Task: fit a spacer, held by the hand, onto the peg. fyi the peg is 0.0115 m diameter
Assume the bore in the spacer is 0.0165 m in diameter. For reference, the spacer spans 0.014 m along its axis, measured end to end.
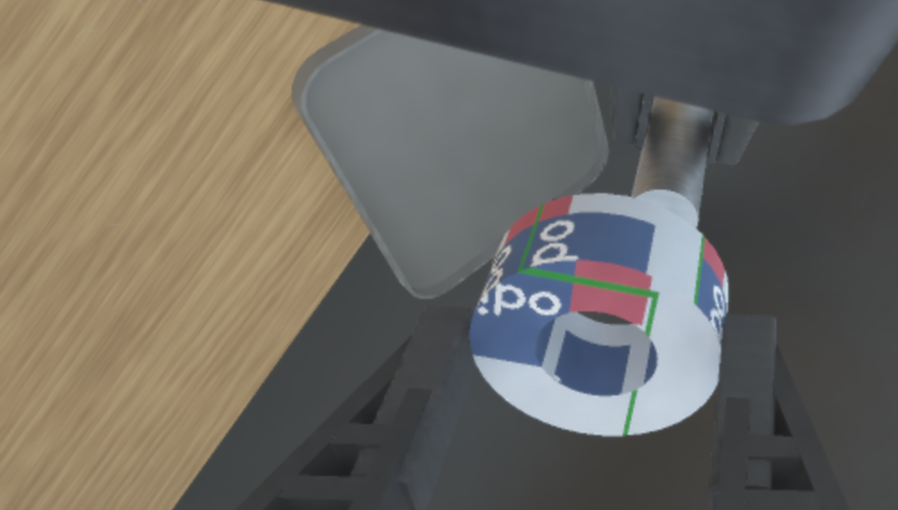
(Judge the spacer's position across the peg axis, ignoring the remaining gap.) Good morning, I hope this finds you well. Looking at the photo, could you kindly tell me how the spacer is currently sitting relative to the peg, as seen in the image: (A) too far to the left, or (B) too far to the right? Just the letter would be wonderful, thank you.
A
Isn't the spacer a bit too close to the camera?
Yes
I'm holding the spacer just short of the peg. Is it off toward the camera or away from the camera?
It's off toward the camera.
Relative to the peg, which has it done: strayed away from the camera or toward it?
toward
